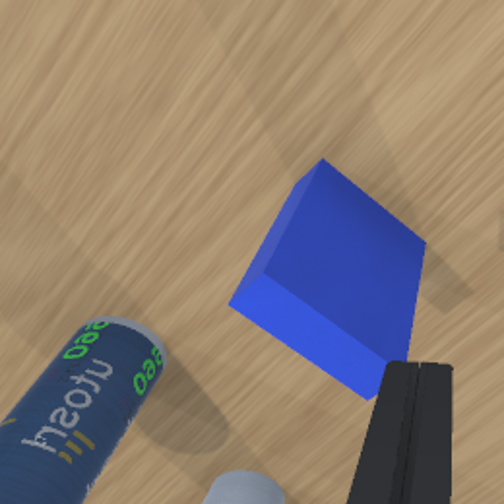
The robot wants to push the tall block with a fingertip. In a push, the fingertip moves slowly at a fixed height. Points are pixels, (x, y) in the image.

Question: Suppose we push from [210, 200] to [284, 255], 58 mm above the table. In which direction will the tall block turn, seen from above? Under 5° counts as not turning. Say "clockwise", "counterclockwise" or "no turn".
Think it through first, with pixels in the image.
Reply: In the image, it goes mostly right.
The center of mass is at [343, 268]. Projected to the push's height, it's at [334, 293].
The push's line passes through the center of mass.
Pushing right, through the center of mass, slides it with almost no turn.
Answer: no turn
